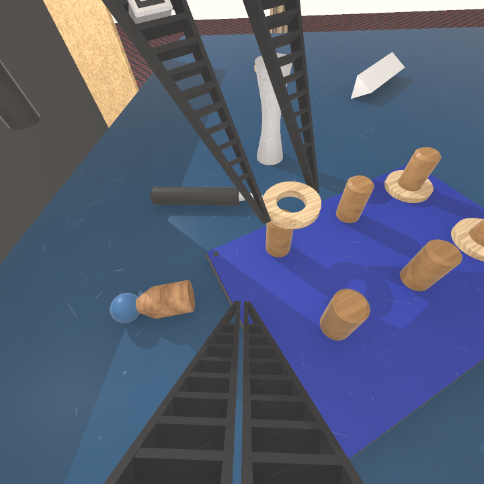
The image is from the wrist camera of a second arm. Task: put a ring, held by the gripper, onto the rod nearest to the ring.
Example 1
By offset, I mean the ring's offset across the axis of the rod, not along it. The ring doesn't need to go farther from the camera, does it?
No, it doesn't.
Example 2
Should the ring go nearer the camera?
Yes
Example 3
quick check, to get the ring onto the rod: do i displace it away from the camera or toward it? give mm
toward the camera, 6.4 mm
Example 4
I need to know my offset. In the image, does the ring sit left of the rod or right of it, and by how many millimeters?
Right of it, 5.1 mm
